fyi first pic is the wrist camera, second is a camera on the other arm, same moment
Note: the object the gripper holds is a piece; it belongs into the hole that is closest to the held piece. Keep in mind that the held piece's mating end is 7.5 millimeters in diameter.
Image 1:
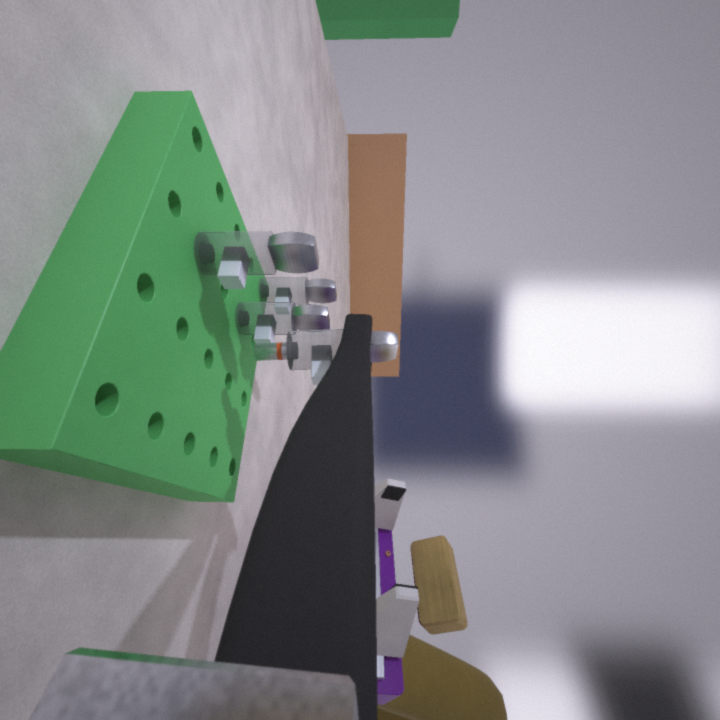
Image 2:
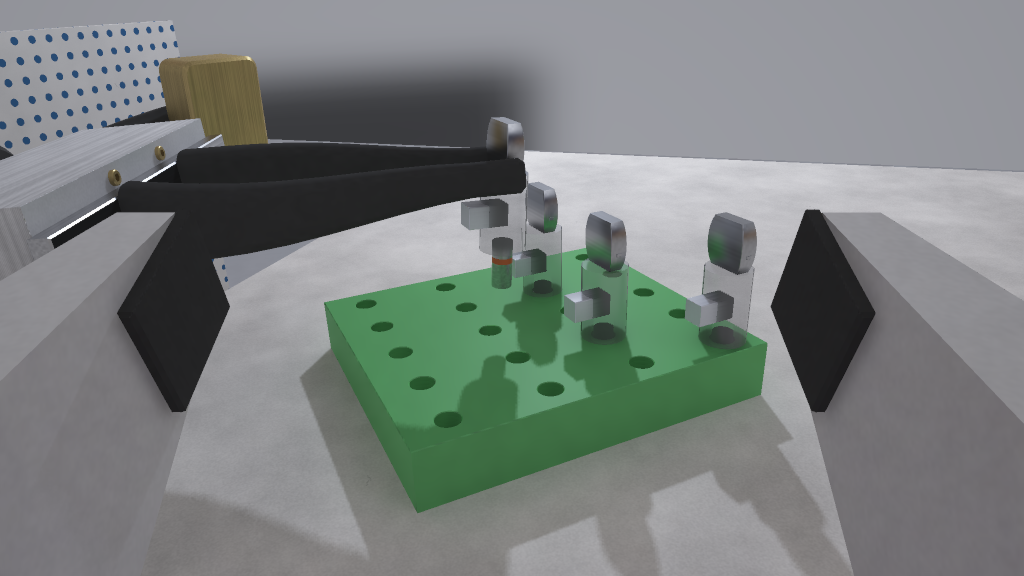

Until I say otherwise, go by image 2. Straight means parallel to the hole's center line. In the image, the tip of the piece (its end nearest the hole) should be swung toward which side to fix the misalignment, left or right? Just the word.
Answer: right
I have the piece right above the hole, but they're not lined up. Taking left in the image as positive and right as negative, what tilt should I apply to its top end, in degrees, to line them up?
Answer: 4°
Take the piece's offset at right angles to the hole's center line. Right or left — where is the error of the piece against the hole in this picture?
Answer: Right
